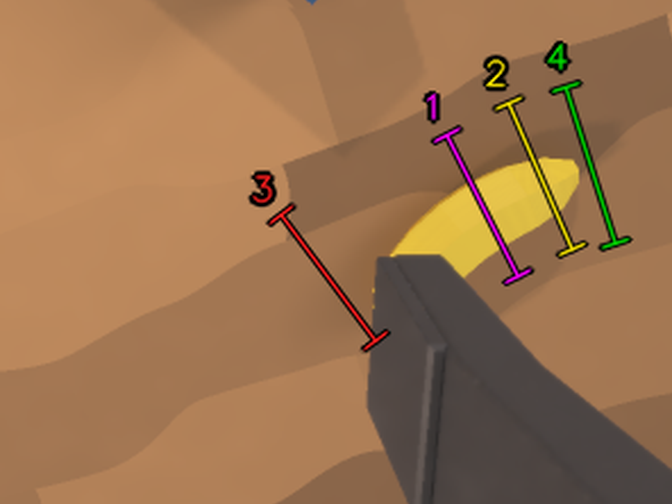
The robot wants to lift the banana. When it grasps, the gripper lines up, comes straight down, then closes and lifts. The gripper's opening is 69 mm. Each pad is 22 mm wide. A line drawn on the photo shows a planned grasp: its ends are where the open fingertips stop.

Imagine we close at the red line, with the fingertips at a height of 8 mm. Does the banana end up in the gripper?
No.
